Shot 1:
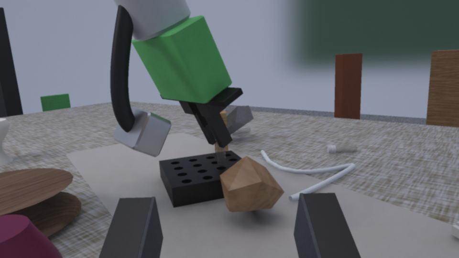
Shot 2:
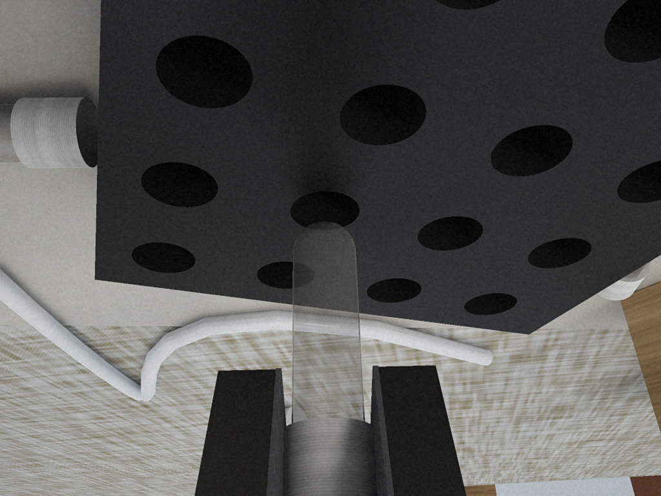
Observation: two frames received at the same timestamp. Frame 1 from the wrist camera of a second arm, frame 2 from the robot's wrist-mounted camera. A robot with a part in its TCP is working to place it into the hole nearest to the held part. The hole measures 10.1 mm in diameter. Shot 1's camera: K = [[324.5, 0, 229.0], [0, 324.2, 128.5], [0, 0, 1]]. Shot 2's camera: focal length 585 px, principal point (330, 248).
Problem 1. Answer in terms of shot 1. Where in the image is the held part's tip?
(221, 166)
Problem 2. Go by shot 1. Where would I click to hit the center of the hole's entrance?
(221, 168)
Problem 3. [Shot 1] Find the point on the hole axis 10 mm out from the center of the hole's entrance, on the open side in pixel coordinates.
(220, 158)
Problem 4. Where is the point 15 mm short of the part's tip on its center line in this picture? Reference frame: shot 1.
(221, 152)
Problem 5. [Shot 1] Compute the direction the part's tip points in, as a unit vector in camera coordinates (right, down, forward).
[0.05, 0.98, 0.21]
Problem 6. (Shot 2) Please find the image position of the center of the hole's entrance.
(324, 211)
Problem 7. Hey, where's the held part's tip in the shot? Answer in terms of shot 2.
(323, 226)
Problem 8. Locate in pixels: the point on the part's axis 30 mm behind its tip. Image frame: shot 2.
(328, 440)
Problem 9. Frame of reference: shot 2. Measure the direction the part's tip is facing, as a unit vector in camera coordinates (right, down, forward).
[-0.03, -0.86, 0.51]
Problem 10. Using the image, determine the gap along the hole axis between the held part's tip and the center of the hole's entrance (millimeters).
2 mm
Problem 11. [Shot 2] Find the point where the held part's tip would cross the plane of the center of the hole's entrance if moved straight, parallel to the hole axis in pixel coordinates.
(323, 214)
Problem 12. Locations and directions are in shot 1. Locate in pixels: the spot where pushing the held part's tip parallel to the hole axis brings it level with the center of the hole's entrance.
(221, 168)
